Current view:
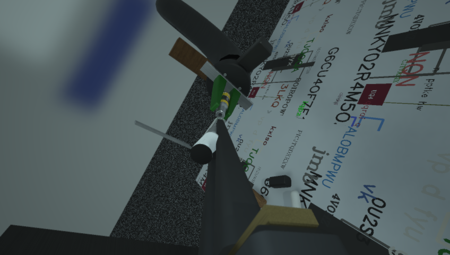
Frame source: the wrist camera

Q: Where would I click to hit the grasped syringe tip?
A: (222, 118)

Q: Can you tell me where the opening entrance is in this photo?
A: (220, 114)

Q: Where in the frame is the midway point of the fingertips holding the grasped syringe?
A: (216, 129)

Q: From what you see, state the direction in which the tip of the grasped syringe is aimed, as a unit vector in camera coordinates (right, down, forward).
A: [0.18, -0.36, 0.91]

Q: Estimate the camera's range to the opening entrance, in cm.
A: 22.7 cm

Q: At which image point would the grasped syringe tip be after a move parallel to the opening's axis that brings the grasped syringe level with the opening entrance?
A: (222, 117)

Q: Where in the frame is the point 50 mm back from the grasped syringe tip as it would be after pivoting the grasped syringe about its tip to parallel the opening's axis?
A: (216, 144)

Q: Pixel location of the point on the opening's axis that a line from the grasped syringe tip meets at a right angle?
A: (220, 116)

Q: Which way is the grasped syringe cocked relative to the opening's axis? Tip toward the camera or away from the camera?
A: Away

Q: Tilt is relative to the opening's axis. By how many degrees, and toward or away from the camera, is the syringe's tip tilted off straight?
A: 12 degrees, away from the camera.

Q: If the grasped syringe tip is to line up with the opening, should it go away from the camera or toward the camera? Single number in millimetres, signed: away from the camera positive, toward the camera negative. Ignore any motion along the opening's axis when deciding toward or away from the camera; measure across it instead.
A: -3.3

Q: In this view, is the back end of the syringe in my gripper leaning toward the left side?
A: Yes

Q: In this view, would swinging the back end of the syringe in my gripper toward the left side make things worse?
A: Yes
